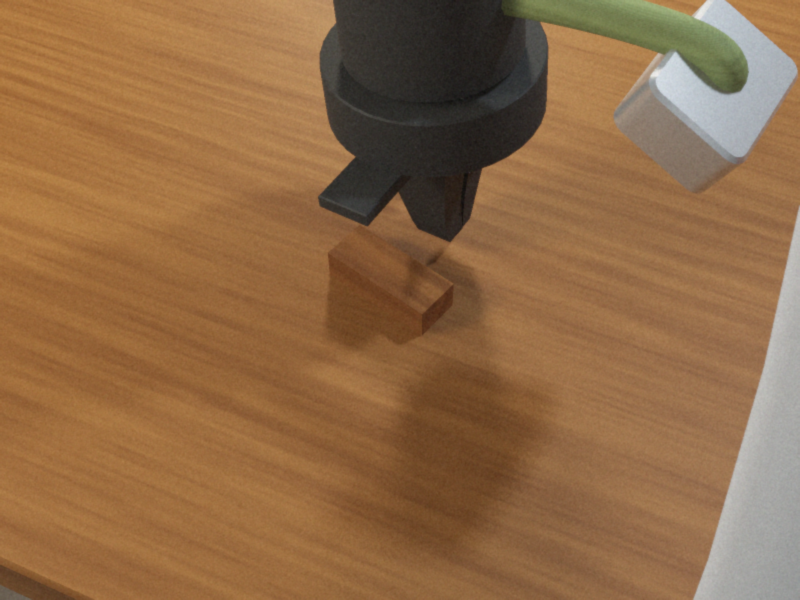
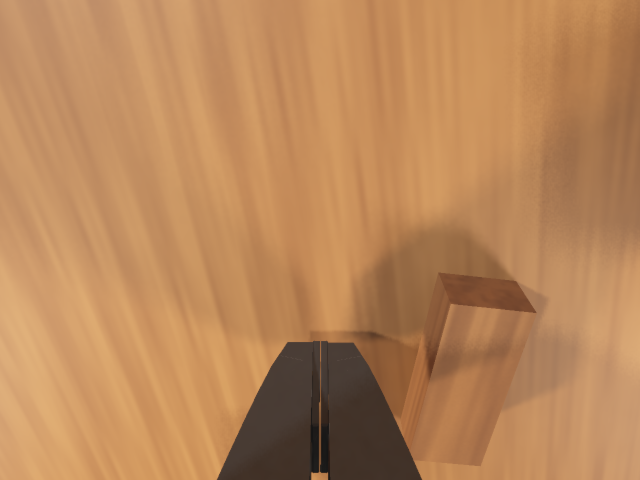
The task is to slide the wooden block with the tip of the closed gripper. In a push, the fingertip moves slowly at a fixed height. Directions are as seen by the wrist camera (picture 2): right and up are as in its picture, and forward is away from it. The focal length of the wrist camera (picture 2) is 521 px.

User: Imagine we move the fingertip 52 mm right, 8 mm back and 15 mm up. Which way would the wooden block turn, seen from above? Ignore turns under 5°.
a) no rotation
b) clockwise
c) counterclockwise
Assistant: b
